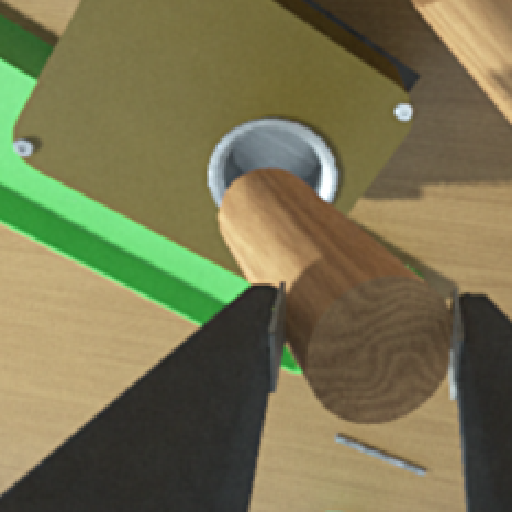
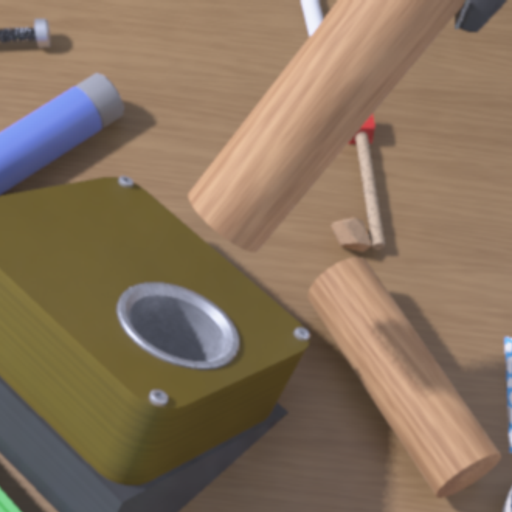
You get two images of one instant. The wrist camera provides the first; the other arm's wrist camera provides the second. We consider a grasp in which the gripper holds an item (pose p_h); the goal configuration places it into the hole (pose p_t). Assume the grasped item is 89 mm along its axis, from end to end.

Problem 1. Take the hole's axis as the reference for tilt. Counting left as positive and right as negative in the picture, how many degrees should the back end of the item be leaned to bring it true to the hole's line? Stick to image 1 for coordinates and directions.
14°
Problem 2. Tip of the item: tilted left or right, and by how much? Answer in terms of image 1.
Left by 14°
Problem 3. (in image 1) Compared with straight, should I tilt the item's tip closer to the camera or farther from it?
Closer to the camera.
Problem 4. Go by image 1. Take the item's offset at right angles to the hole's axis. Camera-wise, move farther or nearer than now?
Farther
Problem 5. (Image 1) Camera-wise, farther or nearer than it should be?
Nearer
